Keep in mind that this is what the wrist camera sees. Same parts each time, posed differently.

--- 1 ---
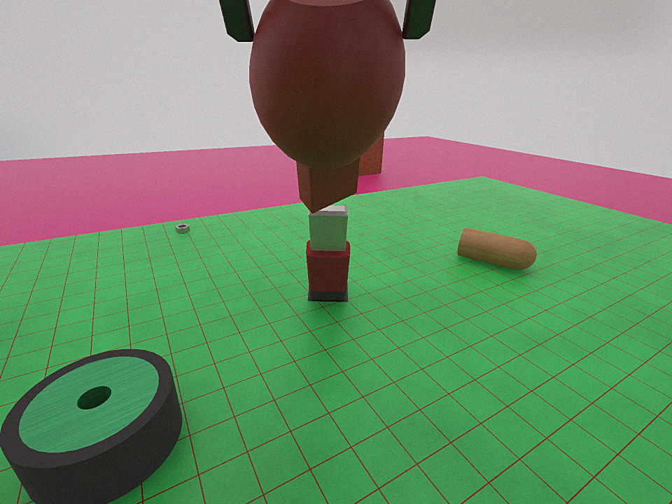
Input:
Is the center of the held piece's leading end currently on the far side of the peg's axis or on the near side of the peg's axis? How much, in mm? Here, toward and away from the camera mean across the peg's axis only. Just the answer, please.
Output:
near side, 4.0 mm
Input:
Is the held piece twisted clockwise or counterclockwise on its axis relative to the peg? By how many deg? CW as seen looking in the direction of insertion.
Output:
counterclockwise, 34°
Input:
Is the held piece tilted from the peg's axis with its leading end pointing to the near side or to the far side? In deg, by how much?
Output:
0°
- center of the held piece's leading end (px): [328, 195]

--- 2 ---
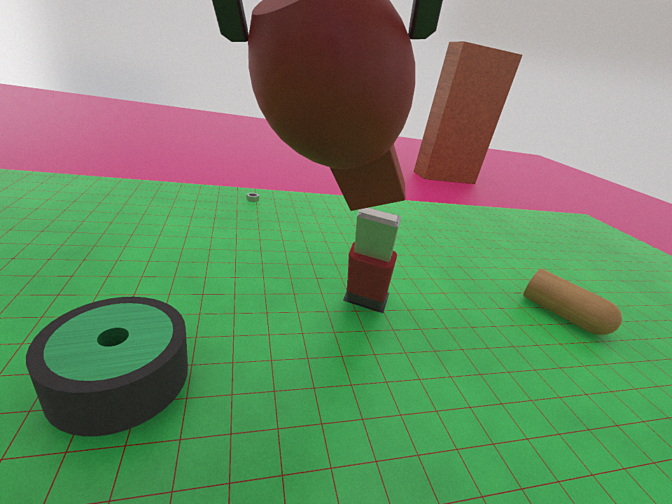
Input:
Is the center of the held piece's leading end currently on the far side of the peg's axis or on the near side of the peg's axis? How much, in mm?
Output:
far side, 0.3 mm
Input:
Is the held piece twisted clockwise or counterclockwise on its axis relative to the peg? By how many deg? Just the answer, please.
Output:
counterclockwise, 14°
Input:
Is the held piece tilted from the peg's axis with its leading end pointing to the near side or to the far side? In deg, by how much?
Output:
near side, 3°
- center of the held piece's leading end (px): [377, 197]

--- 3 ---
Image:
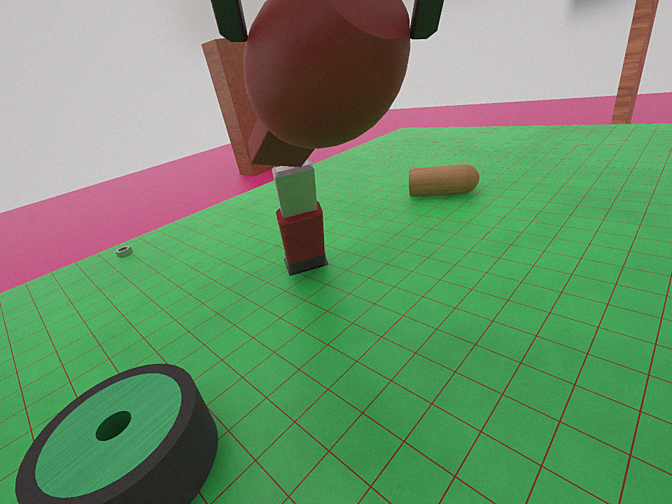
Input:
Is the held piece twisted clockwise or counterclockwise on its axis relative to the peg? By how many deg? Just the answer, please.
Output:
clockwise, 2°
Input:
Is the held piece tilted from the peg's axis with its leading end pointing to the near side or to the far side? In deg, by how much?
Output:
far side, 20°
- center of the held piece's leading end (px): [275, 154]

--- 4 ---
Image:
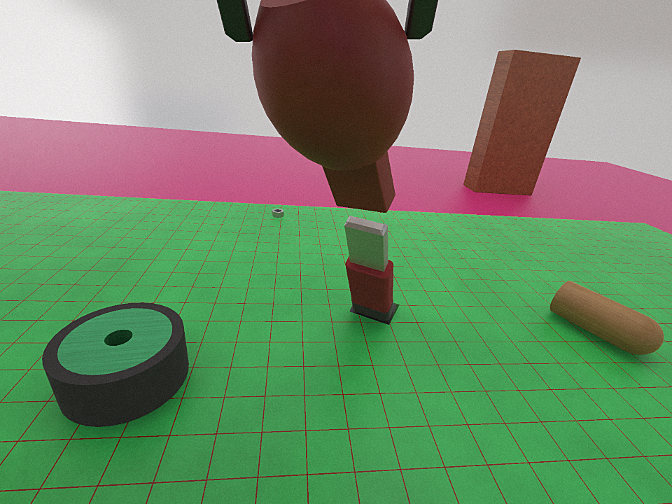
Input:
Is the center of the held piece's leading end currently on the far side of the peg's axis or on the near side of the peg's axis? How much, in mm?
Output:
far side, 1.7 mm
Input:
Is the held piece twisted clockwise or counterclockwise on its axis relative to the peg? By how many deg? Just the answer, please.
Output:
clockwise, 2°
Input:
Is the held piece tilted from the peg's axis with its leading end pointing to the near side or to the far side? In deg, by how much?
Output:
near side, 4°
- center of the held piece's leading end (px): [365, 200]

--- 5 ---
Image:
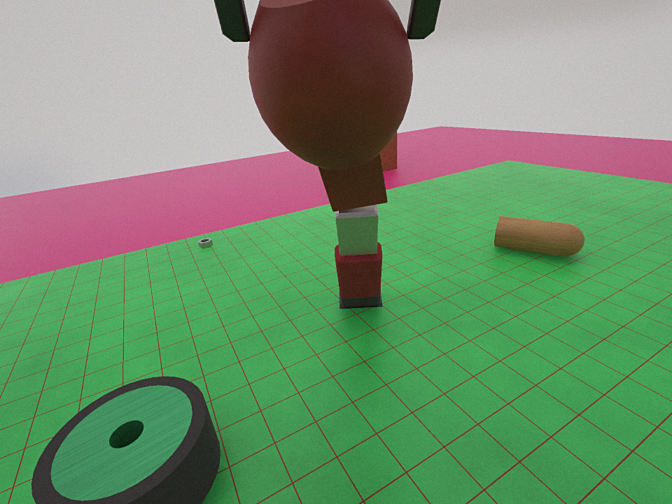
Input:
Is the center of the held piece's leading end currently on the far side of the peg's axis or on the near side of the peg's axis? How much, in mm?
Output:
far side, 1.2 mm
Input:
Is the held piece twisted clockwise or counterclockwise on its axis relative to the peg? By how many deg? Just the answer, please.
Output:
0°
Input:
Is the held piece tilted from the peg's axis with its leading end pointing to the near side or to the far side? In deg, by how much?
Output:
near side, 3°
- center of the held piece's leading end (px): [359, 198]

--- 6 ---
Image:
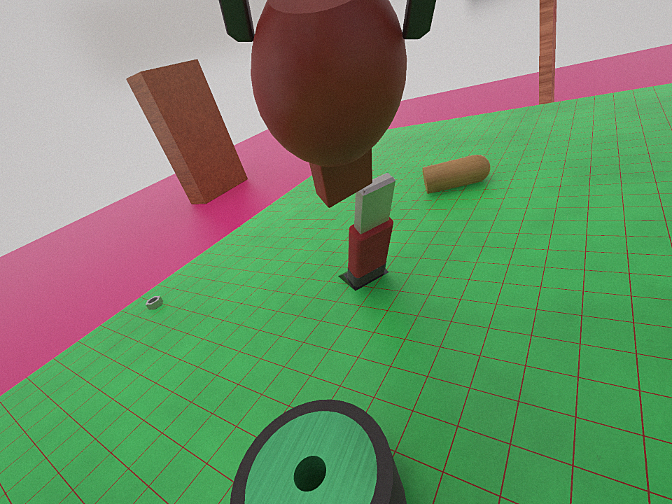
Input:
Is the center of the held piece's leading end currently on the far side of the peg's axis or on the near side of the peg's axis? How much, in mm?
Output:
near side, 9.1 mm
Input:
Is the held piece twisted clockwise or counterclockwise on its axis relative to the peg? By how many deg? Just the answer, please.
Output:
counterclockwise, 1°
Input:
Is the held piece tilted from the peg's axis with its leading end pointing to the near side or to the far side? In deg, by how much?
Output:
far side, 4°
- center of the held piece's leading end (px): [344, 188]

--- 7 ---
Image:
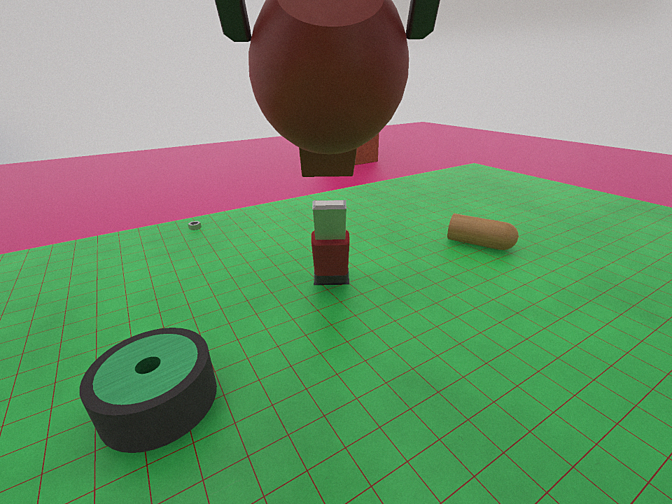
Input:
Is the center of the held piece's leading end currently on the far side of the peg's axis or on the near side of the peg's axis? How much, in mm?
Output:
near side, 7.6 mm
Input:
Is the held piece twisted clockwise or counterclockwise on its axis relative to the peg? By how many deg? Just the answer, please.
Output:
counterclockwise, 1°
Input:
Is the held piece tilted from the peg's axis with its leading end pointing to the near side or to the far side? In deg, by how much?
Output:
far side, 13°
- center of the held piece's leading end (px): [327, 166]

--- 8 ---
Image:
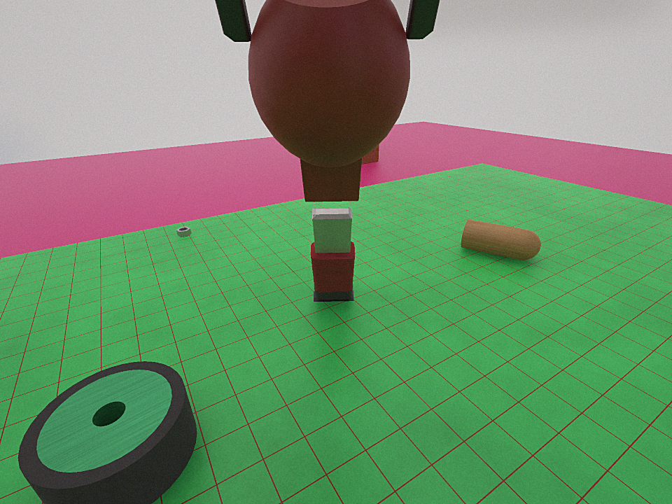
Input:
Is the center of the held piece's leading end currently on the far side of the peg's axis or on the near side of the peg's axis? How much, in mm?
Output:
0.0 mm
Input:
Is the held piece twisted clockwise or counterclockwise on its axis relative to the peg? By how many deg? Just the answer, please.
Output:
0°
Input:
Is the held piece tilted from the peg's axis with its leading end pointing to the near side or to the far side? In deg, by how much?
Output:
0°
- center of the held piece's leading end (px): [331, 192]
